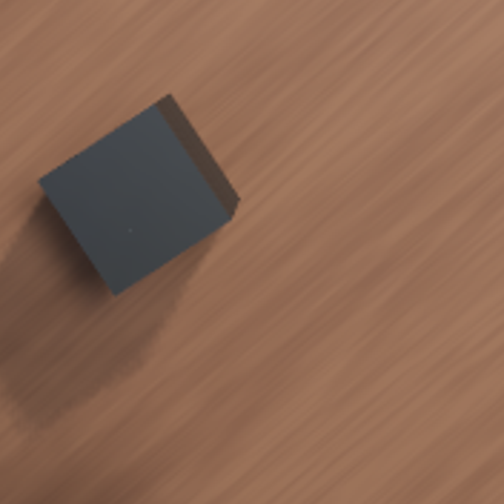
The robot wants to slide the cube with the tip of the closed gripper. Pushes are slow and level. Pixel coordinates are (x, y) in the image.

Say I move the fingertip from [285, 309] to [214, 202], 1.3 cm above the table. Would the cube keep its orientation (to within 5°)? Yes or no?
No
